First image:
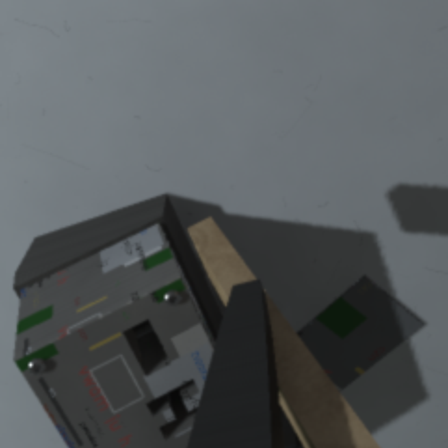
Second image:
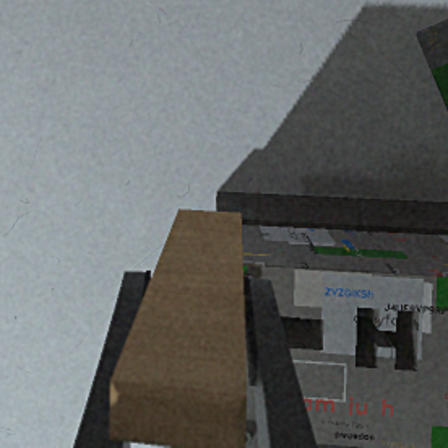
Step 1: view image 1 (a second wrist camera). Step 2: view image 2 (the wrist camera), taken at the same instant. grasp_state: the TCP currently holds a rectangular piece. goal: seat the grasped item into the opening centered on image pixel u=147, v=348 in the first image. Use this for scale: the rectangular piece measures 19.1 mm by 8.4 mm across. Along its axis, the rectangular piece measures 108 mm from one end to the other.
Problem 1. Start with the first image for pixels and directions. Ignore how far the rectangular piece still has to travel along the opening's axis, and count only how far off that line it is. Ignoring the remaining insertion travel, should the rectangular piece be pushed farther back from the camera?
Yes.
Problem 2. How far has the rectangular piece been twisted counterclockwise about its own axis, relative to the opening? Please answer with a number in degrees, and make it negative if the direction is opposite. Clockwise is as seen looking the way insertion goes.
0
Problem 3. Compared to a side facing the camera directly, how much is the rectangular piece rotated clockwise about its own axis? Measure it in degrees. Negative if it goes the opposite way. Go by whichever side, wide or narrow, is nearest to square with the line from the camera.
8
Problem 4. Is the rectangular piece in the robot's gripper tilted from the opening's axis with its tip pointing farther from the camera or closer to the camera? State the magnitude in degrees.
farther, 4°
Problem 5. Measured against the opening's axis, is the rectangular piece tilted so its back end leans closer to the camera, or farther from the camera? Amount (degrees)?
closer, 4°
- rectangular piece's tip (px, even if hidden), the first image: (209, 246)
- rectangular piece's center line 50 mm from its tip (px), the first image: (257, 322)
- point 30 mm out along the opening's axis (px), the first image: (162, 411)
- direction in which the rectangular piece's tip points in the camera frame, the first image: [-0.25, -0.17, 0.95]
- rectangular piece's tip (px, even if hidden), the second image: (209, 223)
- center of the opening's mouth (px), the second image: (290, 332)
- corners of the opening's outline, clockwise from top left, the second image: (257, 315), (323, 319), (322, 350), (256, 346)
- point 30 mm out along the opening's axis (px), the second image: (307, 384)
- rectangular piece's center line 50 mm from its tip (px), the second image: (200, 279)
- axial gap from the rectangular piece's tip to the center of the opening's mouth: 2.2 mm
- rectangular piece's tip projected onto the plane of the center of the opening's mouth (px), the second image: (209, 221)
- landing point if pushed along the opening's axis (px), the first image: (207, 243)
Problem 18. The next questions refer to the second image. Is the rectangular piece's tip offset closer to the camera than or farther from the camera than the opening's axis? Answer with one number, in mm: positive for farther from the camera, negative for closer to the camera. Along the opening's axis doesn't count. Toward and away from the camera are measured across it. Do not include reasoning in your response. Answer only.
-38.7
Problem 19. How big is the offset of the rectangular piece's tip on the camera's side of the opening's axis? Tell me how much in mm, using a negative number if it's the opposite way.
38.7
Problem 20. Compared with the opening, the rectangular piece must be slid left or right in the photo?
Right
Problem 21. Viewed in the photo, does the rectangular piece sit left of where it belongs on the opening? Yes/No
Yes
